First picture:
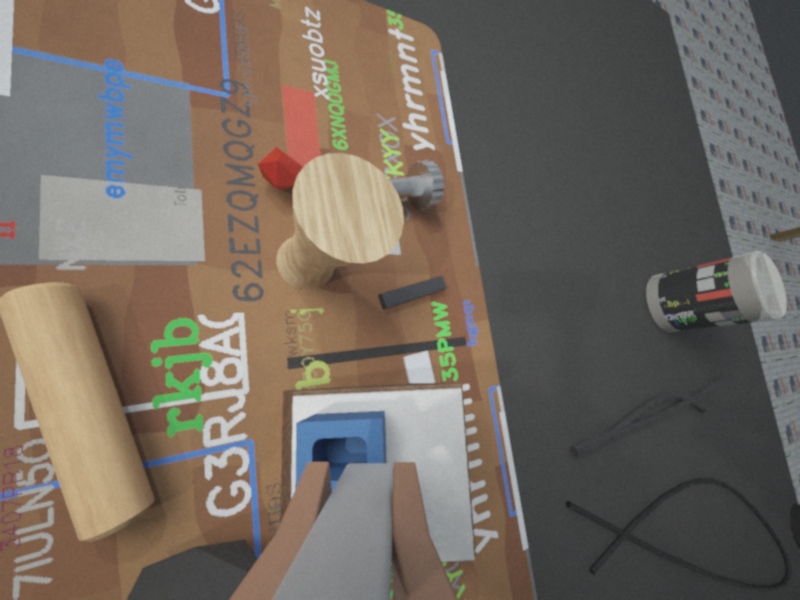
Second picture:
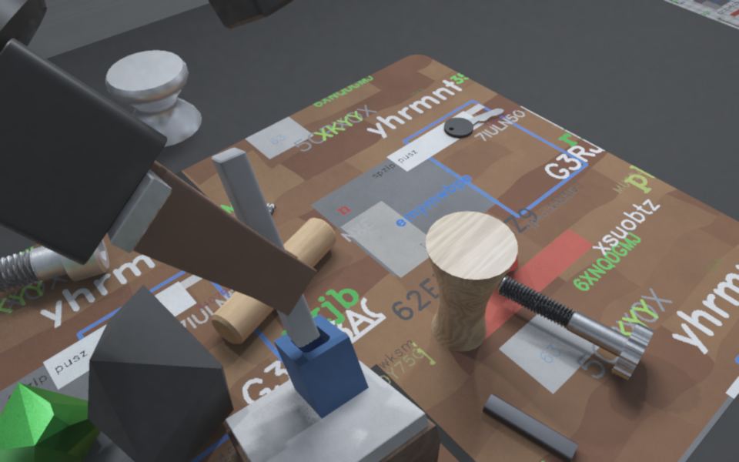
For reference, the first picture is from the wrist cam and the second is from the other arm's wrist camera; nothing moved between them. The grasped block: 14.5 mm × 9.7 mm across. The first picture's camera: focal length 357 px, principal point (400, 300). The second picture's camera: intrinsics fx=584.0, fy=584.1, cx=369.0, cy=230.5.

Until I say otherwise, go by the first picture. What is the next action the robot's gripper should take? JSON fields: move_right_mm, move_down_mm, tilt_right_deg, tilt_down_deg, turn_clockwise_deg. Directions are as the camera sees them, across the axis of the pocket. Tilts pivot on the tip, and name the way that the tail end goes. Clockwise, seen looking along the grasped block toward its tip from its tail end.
{"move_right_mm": -10.6, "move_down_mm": -4.1, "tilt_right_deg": 0, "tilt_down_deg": 0, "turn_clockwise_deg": -3}
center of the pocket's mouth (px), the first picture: (339, 458)
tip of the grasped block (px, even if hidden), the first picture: (369, 480)
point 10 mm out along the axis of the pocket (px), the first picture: (334, 466)
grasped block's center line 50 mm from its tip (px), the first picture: (346, 570)
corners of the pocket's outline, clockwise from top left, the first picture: (312, 438), (366, 436), (367, 479), (311, 482)
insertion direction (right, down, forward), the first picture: [-0.01, 0.20, 0.98]
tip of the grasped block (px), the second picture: (303, 336)
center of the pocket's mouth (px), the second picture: (310, 338)
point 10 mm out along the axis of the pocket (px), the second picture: (302, 319)
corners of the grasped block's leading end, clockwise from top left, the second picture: (288, 335), (307, 324), (319, 337), (300, 348)
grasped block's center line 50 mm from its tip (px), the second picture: (257, 225)
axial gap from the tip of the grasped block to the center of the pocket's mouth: 8.9 mm
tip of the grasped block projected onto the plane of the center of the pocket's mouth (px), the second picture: (311, 353)
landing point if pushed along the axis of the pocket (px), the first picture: (371, 472)

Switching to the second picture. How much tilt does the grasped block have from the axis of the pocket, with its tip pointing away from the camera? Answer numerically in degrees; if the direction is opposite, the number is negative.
0.0

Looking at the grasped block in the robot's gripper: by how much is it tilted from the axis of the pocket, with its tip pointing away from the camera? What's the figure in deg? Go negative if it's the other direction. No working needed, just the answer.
0.0
